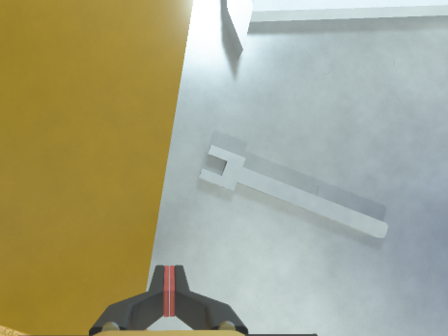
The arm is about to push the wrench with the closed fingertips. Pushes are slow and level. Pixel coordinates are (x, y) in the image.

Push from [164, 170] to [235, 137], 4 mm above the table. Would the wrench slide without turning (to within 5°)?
No.
